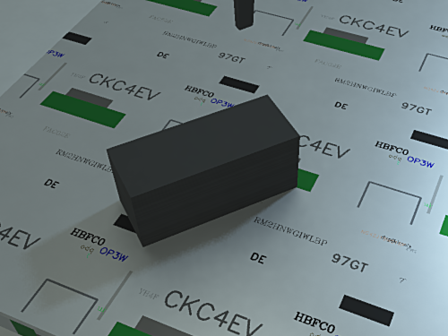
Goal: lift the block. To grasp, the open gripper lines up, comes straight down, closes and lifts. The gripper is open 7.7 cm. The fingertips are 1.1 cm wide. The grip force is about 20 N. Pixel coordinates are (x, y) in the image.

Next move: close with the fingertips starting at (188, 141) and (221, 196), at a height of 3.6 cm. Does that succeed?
Yes
